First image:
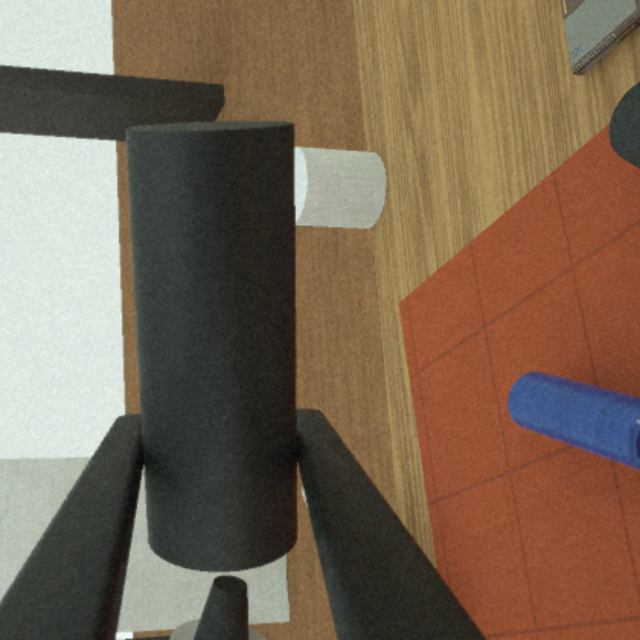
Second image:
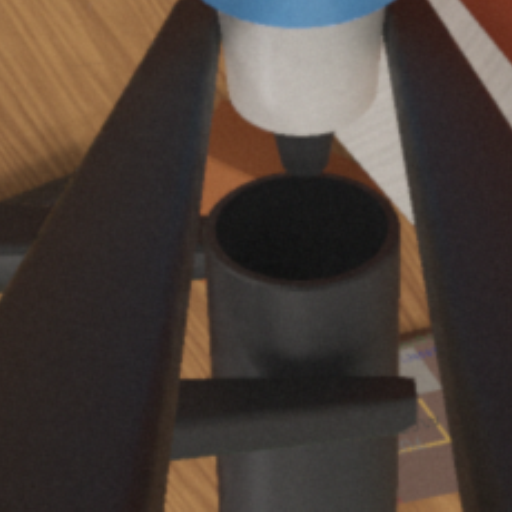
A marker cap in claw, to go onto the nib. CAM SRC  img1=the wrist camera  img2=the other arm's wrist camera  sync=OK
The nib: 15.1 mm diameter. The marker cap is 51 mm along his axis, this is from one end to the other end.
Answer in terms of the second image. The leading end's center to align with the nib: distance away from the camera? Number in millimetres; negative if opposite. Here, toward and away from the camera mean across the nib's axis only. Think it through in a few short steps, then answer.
The second image: leading end at (301, 225), nib at (304, 160)
The first image: leading end at (222, 537), nib at (230, 583)
Let g be the gap along the axis, d the offset away from the second image's camera, and s the offset to the right in the second image
s ≈ -0.4 mm
In the second image it looks 6.1 mm out along the axis: 0.73 g - 0.68 d = 6.1
In the first image it looks -1.8 mm across the axis (right is positive): 1.0 d - 0.09 s = -1.8
Solving: g = 6.6 mm, d = -1.8 mm
So: 1.8
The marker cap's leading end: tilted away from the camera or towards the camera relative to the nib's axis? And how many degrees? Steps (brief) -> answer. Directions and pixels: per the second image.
Leading end at (301, 225)
30 mm back along its center line: (307, 462)
If it were straight, that would be at (306, 426)
The difference has a component of 38.9 px towards the camera
At about 8.06 px/mm, that's 38.9 / 8.06 = 4.8 mm
Its back end leans asin(4.8 / 30) = 9° that way, so its leading end points away from the camera
So: away, 9°
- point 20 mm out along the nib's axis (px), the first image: (252, 439)
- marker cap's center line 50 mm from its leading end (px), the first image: (210, 132)
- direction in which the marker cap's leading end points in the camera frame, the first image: [0.03, 0.96, 0.29]
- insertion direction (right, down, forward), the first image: [-0.13, 0.95, 0.29]
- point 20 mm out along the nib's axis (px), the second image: (308, 305)
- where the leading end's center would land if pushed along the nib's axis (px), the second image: (300, 174)
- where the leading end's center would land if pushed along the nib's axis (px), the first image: (215, 583)
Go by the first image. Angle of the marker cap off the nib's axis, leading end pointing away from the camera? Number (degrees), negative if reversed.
1
